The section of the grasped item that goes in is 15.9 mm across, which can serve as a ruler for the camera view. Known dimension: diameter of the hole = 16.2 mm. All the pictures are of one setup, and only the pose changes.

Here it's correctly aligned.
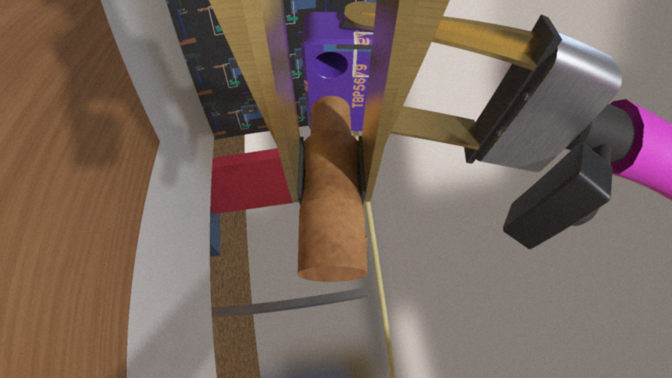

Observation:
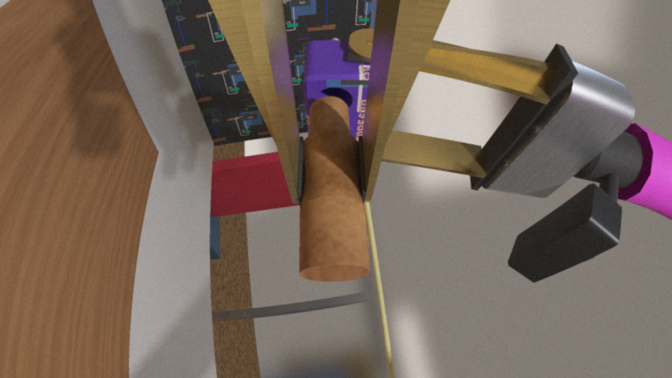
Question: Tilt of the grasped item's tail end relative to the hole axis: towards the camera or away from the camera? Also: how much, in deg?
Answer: towards, 1°
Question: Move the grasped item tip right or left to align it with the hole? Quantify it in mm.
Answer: right, 2.1 mm
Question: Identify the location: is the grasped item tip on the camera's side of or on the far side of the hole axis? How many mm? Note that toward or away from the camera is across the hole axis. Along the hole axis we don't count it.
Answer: camera's side, 3.7 mm
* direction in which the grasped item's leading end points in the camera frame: [-0.04, -0.87, 0.49]

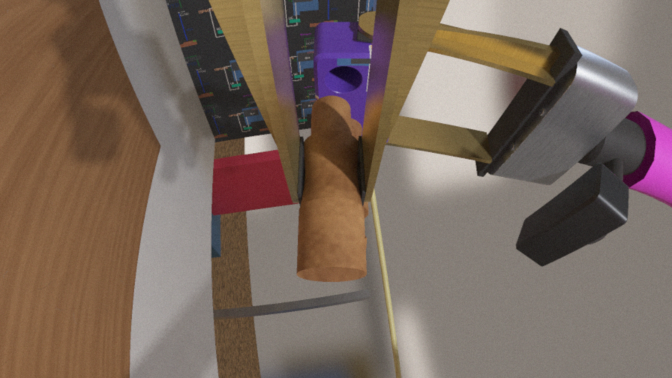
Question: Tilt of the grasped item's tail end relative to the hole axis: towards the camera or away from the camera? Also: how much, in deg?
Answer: 0°
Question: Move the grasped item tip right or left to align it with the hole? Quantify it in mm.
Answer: right, 5.6 mm
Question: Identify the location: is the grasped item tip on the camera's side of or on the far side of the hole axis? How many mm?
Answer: far side, 0.7 mm
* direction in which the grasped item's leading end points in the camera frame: [-0.01, -0.88, 0.47]

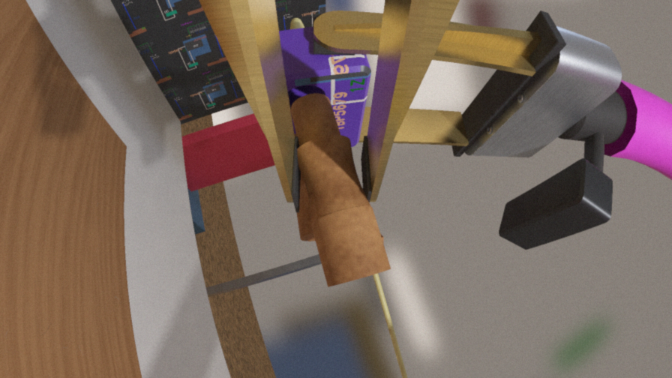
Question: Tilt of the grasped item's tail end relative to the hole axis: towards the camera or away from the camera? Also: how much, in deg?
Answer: away, 3°
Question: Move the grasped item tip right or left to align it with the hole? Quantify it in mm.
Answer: left, 1.7 mm
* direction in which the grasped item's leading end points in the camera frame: [-0.27, -0.92, 0.27]

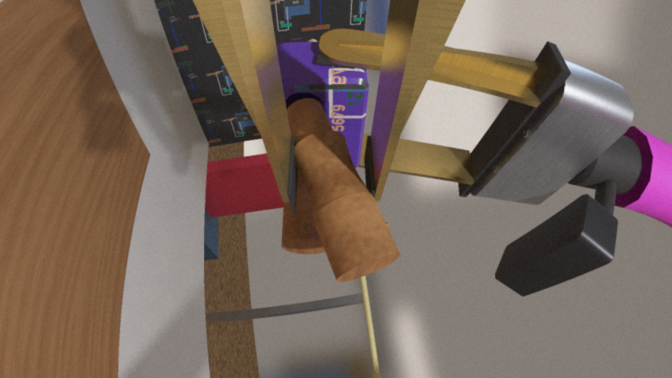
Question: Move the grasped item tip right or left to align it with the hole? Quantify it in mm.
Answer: right, 0.1 mm
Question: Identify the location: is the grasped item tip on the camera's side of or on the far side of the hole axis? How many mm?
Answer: 0.0 mm
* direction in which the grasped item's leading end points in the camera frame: [-0.35, -0.84, 0.42]

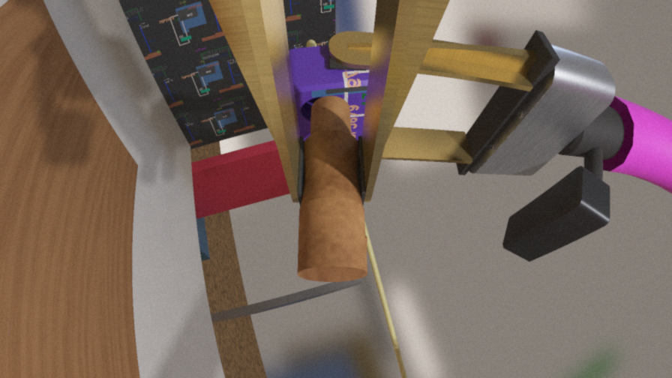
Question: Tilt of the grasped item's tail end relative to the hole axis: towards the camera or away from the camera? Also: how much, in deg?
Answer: towards, 3°
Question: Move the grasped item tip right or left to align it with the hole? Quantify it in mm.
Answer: left, 4.7 mm
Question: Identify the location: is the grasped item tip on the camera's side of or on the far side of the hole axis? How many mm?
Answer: camera's side, 4.8 mm
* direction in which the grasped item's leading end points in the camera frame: [-0.02, -0.88, 0.47]

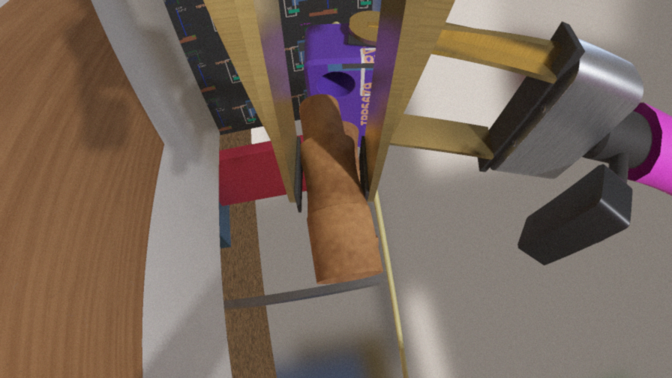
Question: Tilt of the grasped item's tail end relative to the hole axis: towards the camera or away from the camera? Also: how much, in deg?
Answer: away, 4°
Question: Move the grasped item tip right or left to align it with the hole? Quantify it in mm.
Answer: right, 7.5 mm
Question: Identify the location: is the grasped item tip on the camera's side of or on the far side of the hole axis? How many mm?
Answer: camera's side, 1.7 mm
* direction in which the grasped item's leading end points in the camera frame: [-0.17, -0.91, 0.37]

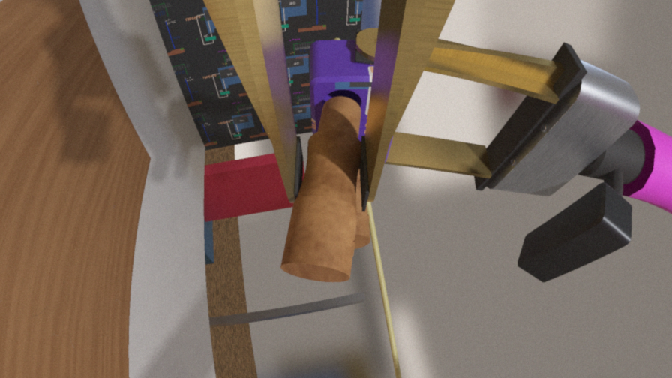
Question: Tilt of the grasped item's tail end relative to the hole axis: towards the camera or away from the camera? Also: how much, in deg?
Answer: towards, 1°
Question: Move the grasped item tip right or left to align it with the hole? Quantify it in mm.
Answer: 0.0 mm
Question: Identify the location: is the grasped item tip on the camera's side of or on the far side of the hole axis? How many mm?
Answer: camera's side, 0.1 mm
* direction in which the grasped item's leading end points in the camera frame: [0.13, -0.87, 0.47]
